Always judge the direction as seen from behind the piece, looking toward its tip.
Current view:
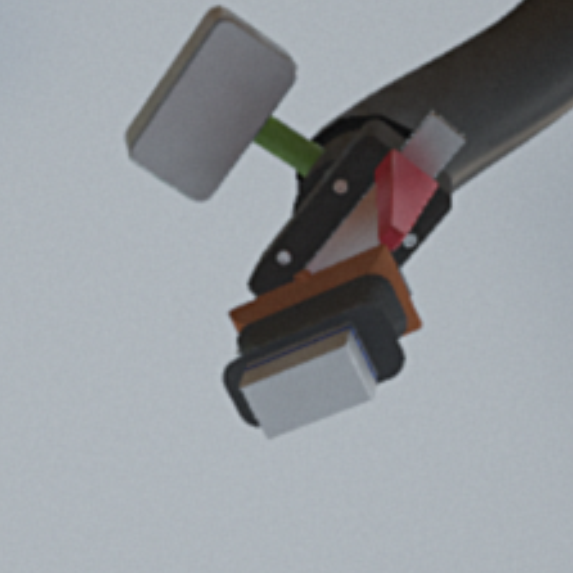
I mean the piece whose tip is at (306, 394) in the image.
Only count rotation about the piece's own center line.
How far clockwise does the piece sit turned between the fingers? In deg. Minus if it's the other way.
-27
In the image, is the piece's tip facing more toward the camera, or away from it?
Toward
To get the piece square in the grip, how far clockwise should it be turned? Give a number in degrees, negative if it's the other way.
+27
